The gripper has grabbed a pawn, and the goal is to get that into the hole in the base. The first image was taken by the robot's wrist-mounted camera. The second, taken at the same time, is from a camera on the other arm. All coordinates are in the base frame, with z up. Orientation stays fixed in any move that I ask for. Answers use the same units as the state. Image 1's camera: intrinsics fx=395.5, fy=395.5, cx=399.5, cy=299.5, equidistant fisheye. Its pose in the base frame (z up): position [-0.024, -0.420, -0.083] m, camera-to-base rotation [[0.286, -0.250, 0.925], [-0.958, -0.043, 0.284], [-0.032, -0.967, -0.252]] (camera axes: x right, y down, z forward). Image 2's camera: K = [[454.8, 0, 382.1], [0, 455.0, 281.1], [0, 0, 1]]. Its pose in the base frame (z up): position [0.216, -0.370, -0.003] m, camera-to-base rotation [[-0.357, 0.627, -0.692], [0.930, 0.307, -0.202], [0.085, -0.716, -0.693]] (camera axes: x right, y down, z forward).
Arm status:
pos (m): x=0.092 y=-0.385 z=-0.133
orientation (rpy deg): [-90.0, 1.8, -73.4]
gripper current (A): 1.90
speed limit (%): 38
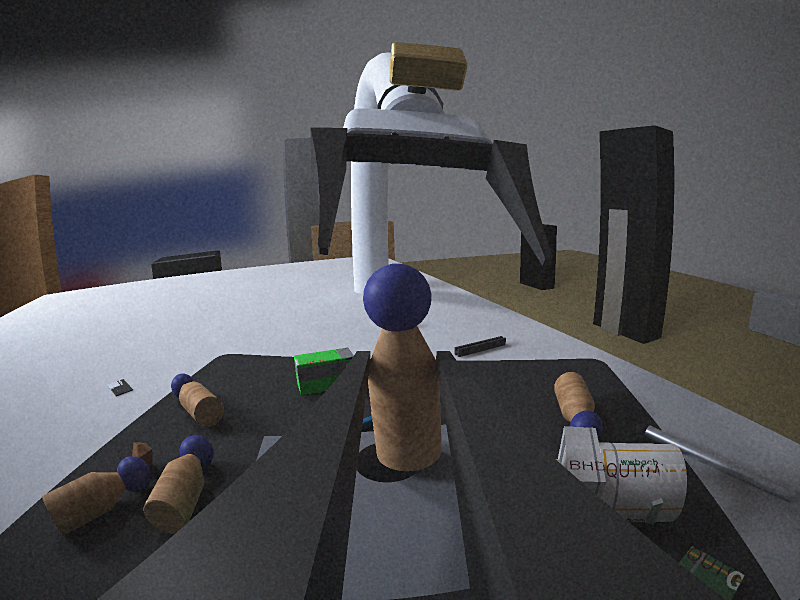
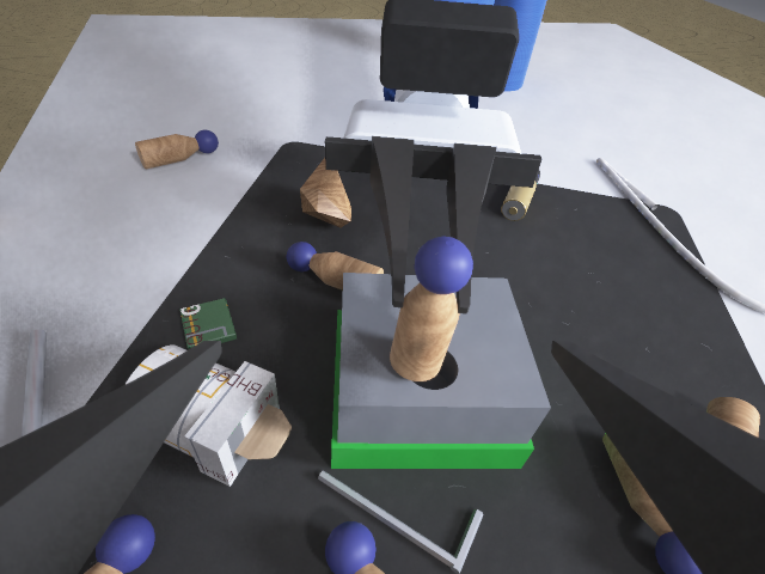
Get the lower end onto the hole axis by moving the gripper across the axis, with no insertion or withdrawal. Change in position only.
x=-0.002 y=0.007 z=0.000
